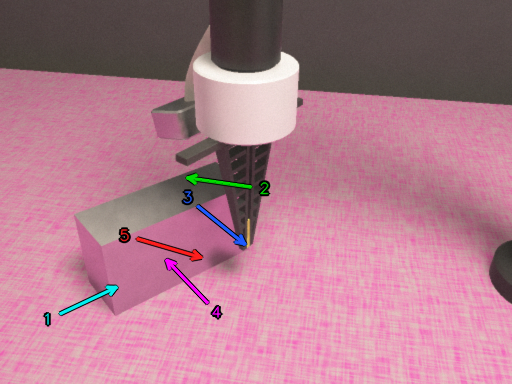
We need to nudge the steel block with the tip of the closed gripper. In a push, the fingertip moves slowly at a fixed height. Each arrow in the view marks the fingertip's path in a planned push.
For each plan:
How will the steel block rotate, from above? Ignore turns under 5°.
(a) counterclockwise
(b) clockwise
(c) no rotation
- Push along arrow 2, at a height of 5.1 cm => a
